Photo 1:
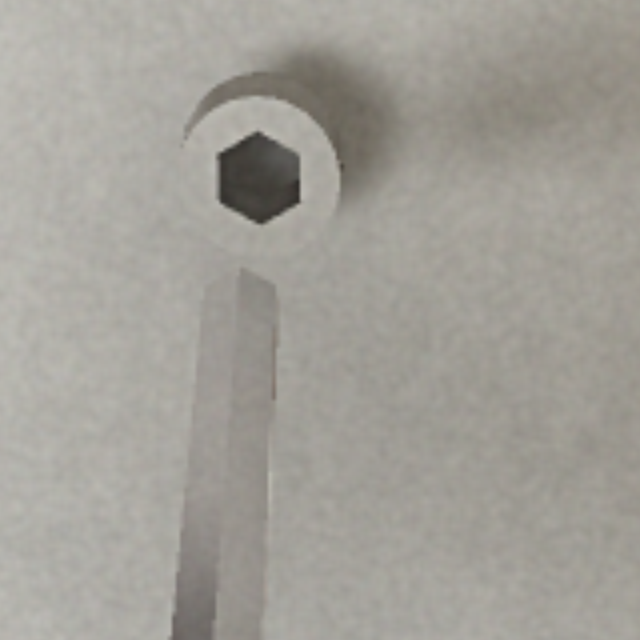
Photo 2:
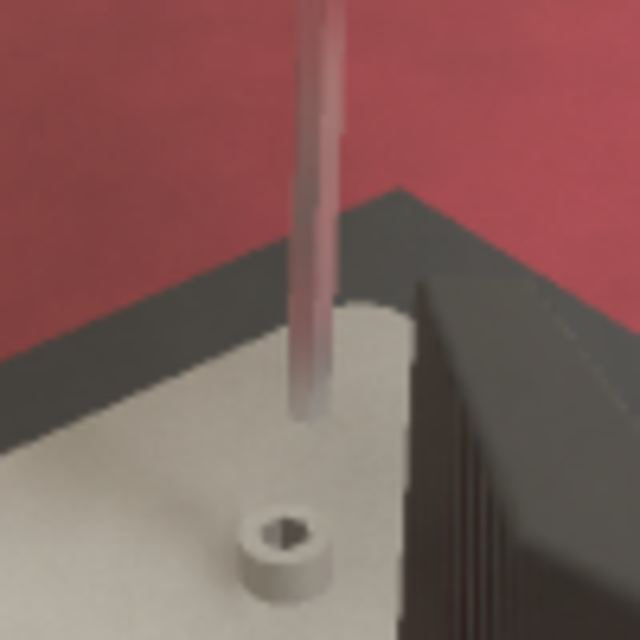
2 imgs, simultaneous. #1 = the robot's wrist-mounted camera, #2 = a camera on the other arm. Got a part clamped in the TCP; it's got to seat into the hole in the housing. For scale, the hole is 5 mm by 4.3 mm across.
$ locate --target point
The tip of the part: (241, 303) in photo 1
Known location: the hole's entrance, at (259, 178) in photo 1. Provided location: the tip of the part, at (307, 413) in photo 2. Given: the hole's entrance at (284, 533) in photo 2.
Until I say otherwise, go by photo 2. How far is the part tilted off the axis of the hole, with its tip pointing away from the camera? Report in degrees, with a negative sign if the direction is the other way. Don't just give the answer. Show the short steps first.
If it were straight, the part would be seen about 53° from end-on
It's seen about 57° from end-on
Its back end leans 57 - 53 = 4° farther from the camera, so its tip points closer to the camera
Answer: -4

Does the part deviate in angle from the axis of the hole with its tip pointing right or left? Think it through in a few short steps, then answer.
Tip at (307, 413)
30 mm back along its center line: (318, 100)
If it were straight, that would be at (300, 111)
The difference has a component of 18.7 px right
At about 12.54 px/mm, that's 18.7 / 12.54 = 1.5 mm
Its back end leans asin(1.5 / 30) = 3° that way, so its tip points left
Answer: left

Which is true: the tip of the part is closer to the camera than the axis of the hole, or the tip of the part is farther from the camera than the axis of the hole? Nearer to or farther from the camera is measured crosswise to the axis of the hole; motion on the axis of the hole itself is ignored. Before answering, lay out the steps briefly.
Photo 2: tip at (307, 413), hole at (284, 533)
Photo 1: tip at (241, 303), hole at (259, 178)
Let g be the gap along the axis, d the offset away from photo 2's camera, and s the offset to the right in photo 2
s ≈ 2.4 mm
In photo 2 it looks 10.5 mm out along the axis: 0.77 g + 0.64 d = 10.5
In photo 1 it looks 0.1 mm across the axis (right is positive): 0.9 d - 0.43 s = 0.1
Solving: g = 12.6 mm, d = 1.3 mm
Answer: farther

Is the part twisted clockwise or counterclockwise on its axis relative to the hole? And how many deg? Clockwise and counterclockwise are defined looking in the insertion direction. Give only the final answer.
0°
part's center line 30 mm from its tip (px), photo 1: (222, 590)
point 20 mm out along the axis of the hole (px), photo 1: (240, 297)
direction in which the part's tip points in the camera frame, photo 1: [-0.04, -0.59, 0.81]
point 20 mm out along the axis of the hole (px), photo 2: (278, 353)
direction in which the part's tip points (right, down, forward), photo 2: [0.02, 0.81, 0.58]
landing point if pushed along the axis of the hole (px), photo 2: (310, 524)
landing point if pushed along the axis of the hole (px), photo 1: (252, 228)
